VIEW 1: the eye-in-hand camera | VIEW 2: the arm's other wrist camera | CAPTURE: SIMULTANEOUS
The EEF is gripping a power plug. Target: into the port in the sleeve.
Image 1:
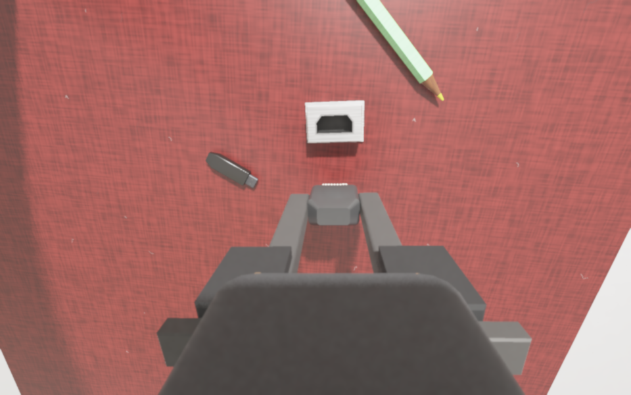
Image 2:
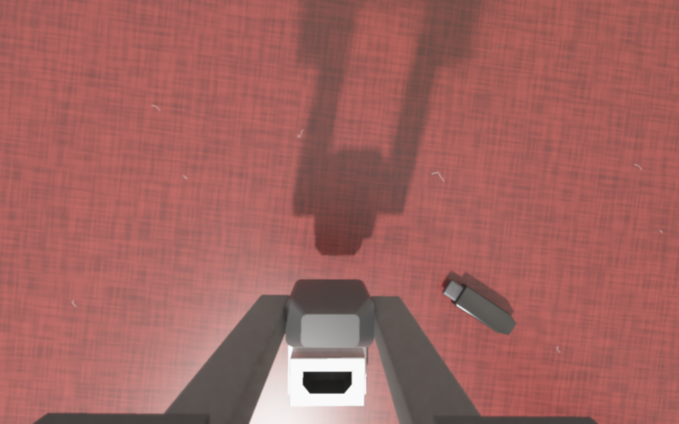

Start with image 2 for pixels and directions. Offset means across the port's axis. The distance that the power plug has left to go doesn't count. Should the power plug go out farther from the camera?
Yes

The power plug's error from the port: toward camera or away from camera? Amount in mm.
Toward camera, 42.2 mm.

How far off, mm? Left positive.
-1.1 mm
